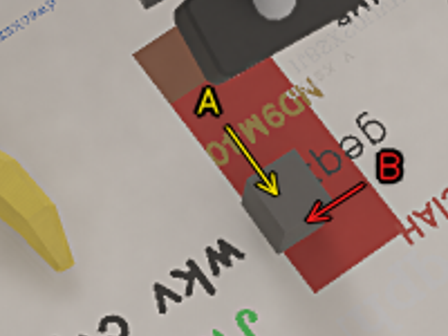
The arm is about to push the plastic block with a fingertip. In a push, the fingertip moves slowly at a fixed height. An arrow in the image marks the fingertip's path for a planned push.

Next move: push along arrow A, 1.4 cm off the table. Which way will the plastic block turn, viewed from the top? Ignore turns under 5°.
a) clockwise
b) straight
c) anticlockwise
b
